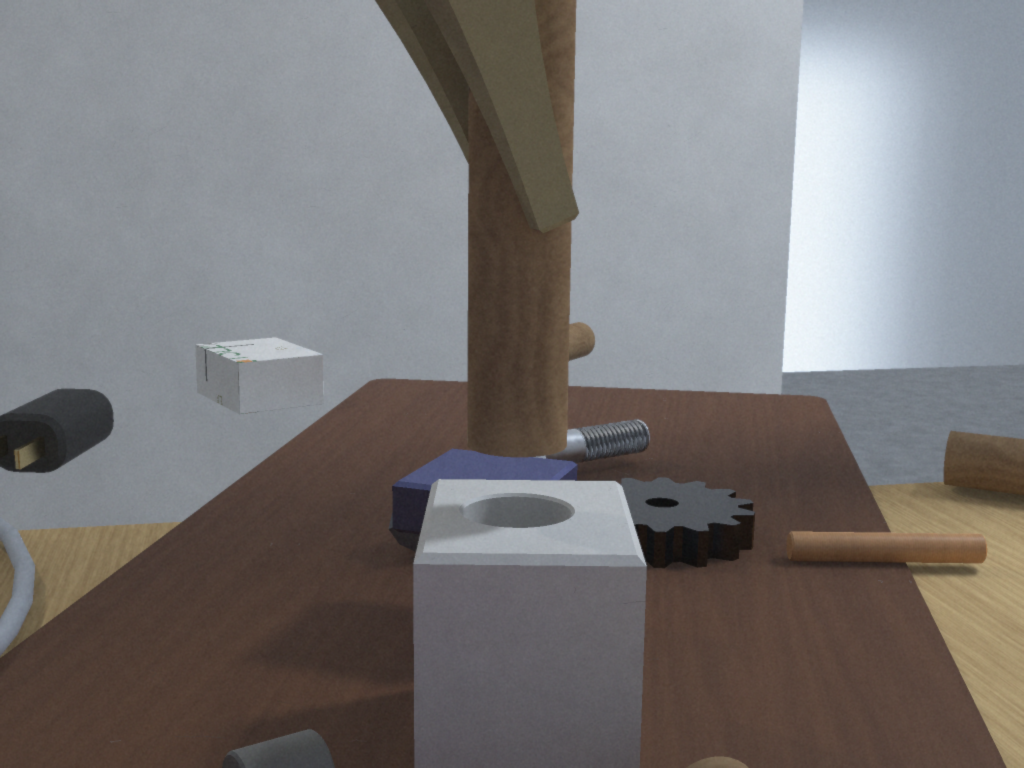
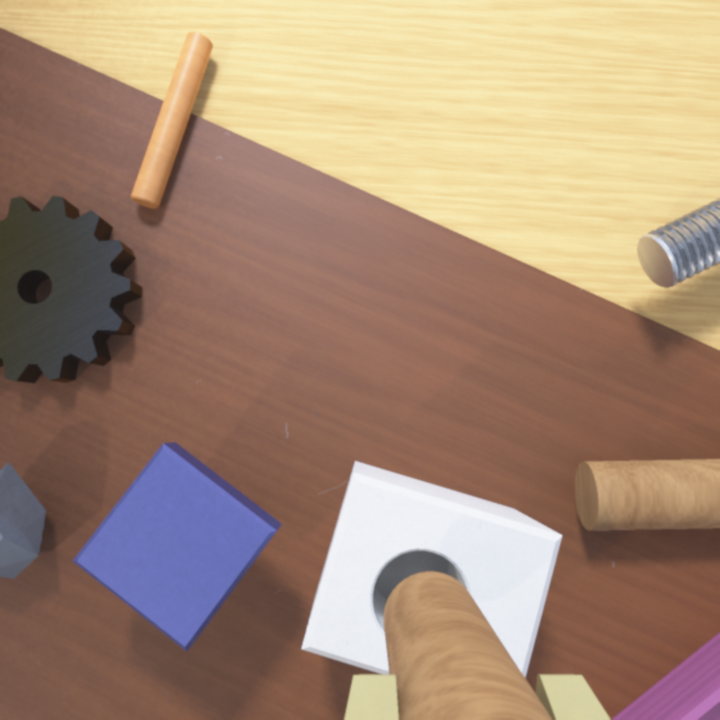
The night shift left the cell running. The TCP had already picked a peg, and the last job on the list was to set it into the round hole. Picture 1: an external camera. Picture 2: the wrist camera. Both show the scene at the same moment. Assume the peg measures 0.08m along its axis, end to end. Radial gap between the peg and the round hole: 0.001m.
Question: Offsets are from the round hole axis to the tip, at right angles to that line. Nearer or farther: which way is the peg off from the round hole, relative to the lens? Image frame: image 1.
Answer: Nearer
